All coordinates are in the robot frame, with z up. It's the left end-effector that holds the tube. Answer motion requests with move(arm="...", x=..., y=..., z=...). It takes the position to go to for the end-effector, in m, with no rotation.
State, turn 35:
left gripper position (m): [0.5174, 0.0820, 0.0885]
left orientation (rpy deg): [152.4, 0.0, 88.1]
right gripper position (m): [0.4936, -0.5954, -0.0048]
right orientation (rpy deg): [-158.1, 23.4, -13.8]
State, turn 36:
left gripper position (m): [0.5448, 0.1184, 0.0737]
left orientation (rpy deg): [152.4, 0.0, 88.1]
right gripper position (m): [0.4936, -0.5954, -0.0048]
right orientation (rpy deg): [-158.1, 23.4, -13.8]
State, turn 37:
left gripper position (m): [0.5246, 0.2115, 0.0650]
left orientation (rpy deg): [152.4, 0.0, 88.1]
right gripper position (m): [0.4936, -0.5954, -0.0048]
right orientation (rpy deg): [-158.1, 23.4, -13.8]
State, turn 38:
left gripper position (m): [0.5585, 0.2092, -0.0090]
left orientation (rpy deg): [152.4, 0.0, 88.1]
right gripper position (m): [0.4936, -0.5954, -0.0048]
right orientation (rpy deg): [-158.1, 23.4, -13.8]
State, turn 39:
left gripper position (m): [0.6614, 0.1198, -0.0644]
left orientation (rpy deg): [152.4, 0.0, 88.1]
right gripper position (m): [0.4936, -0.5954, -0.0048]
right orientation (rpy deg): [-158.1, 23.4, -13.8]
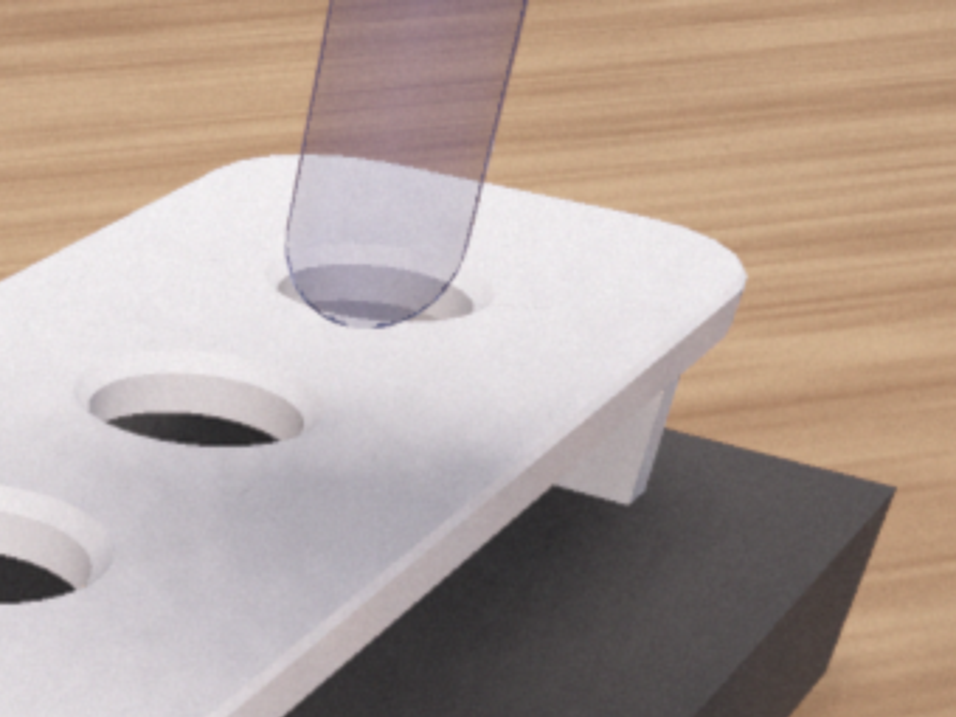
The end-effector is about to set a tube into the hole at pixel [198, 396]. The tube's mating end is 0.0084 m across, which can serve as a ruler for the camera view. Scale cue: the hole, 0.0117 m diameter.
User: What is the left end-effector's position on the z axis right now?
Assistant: -0.0644 m

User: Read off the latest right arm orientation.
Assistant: [-158.1, 23.4, -13.8]

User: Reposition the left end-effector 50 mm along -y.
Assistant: move(arm="left", x=0.6614, y=0.0698, z=-0.0644)
